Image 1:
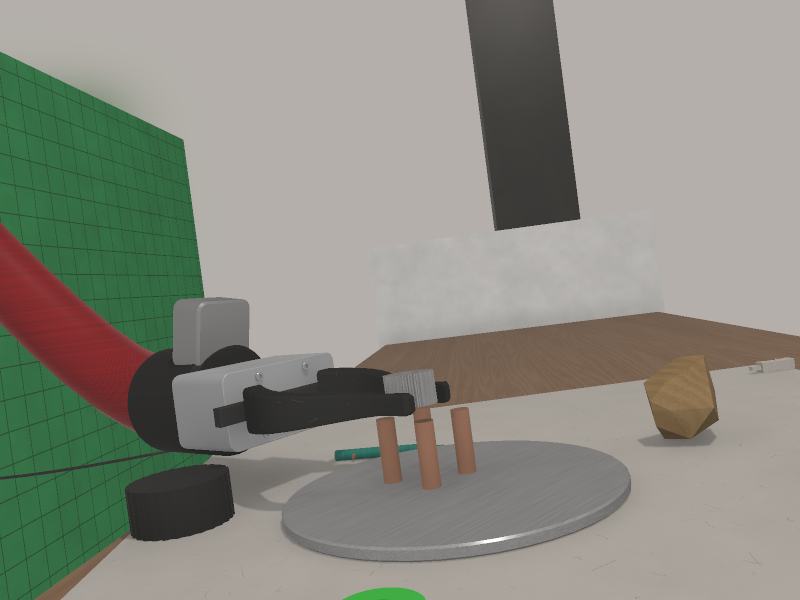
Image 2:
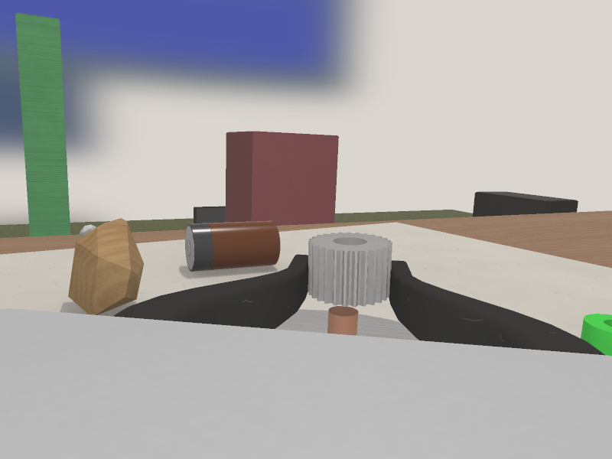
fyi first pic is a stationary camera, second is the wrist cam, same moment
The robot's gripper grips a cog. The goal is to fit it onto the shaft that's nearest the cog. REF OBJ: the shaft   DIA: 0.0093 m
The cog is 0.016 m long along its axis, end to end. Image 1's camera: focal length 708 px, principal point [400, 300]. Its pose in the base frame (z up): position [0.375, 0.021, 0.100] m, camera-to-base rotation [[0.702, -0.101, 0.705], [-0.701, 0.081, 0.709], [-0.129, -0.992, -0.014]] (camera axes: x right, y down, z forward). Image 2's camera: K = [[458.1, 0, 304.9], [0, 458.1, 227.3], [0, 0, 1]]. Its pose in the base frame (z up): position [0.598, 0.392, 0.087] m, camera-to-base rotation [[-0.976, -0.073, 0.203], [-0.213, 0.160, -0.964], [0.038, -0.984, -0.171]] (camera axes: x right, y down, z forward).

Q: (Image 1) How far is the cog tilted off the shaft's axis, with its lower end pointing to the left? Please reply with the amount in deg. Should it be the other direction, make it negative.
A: -1
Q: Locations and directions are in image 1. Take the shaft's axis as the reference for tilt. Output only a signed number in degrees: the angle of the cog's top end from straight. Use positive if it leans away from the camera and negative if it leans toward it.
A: 3
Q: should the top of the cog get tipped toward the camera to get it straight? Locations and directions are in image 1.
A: yes
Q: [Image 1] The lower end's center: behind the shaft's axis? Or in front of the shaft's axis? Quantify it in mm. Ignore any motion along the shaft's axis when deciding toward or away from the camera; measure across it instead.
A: 1.7 mm behind
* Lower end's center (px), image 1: [412, 405]
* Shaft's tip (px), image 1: [423, 420]
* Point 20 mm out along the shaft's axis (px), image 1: [418, 379]
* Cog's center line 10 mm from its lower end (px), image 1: [409, 384]
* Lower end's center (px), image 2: [348, 291]
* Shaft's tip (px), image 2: [343, 311]
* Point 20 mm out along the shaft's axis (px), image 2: [346, 248]
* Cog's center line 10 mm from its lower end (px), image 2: [349, 259]
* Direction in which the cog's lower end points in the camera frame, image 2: [-0.01, 0.98, 0.21]
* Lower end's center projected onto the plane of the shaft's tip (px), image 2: [347, 316]
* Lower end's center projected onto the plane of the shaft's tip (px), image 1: [414, 421]
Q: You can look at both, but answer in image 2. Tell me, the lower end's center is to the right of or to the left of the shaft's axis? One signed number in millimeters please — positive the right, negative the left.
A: 1.3
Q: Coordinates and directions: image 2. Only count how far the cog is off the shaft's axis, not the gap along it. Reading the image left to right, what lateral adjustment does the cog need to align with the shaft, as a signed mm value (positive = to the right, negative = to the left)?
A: -1.3 mm
